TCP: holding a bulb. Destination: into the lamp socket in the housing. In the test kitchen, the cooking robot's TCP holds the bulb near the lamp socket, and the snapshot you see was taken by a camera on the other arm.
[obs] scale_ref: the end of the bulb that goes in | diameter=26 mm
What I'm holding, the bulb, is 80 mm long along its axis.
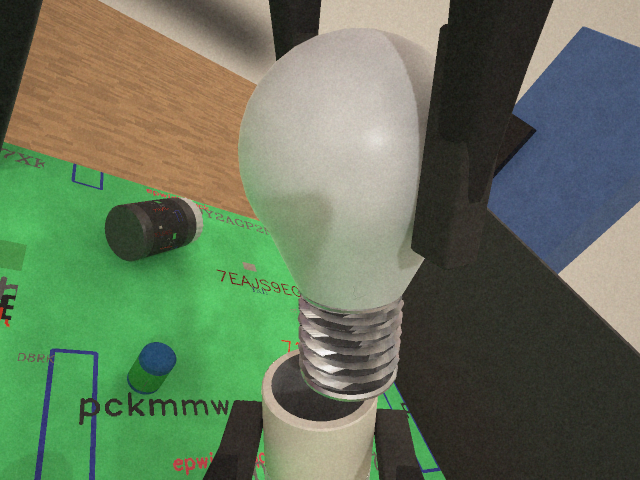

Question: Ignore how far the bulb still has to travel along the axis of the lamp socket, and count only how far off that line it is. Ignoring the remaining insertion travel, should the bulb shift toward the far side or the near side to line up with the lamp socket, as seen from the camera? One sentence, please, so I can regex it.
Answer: It should shift toward the far side.
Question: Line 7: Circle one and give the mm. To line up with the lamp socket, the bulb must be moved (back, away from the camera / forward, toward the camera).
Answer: Back, away from the camera, 2.6 mm
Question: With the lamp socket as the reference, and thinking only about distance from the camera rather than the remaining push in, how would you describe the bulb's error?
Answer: Closer to the camera than the target
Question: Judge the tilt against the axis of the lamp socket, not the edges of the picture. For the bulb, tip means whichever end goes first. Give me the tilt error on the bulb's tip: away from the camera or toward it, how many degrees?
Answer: Toward the camera, 2°
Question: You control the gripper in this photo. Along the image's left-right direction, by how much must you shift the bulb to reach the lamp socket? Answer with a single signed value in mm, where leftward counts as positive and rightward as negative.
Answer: +7.3 mm
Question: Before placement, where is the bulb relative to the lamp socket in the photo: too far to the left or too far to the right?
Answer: It's too far to the right.
